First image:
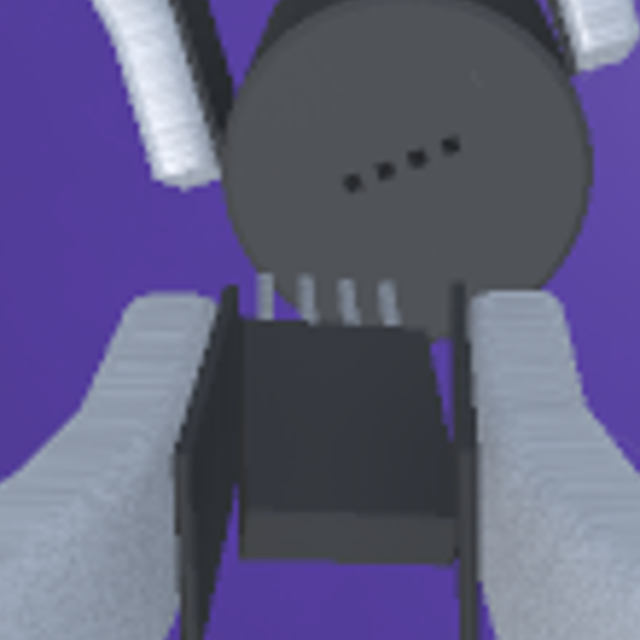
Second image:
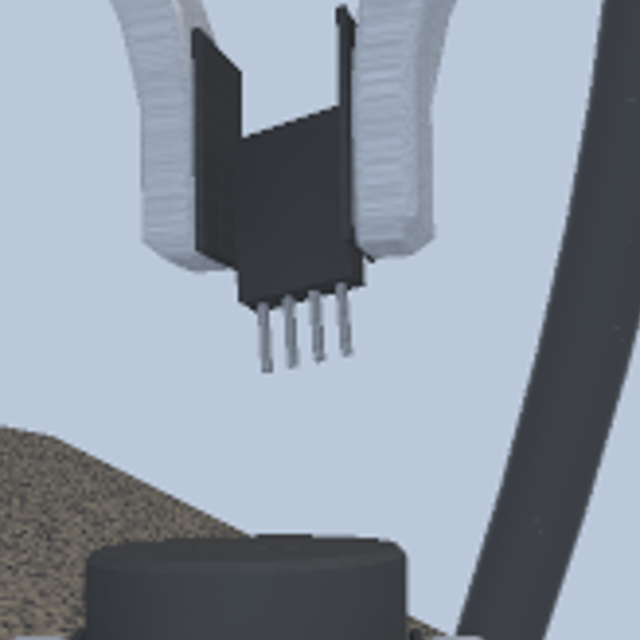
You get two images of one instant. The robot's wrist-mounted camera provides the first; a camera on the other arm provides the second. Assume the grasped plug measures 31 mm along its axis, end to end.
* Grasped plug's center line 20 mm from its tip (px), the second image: (295, 208)

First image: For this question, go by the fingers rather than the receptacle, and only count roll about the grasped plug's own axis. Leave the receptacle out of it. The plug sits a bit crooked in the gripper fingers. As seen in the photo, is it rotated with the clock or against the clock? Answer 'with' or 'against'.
with

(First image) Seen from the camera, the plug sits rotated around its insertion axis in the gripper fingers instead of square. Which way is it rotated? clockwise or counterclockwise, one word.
clockwise
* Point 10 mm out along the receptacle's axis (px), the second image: (246, 460)

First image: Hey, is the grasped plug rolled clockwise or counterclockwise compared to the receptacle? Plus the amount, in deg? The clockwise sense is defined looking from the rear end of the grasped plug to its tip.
30° clockwise

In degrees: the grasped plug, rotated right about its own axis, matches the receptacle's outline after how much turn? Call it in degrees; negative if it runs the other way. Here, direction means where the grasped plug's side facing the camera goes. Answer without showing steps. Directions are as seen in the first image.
-30
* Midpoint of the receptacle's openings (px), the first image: (401, 165)
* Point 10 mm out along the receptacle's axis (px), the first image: (401, 199)

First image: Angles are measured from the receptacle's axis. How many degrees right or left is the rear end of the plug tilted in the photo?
8° right.
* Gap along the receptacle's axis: 21.3 mm

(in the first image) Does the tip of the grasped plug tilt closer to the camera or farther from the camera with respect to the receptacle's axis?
Closer

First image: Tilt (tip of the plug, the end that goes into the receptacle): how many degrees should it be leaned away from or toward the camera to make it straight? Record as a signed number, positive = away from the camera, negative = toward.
11°
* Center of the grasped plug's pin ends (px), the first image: (325, 282)
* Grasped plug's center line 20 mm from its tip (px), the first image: (341, 437)
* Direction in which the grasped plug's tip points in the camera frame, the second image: [0.06, 0.97, -0.24]
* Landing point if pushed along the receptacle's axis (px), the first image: (337, 198)
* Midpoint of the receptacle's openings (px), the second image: (247, 547)

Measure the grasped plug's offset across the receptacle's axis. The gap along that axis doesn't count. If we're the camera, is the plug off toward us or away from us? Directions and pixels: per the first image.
away from us

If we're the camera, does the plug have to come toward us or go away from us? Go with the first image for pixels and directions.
toward us
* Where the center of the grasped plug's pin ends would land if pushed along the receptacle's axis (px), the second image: (309, 545)
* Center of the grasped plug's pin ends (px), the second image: (306, 363)

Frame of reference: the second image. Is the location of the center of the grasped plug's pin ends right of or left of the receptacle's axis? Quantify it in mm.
7.3 mm right

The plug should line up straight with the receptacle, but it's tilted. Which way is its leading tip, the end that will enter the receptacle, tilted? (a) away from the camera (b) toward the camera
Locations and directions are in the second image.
b

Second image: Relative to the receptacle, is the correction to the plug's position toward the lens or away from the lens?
Toward the lens
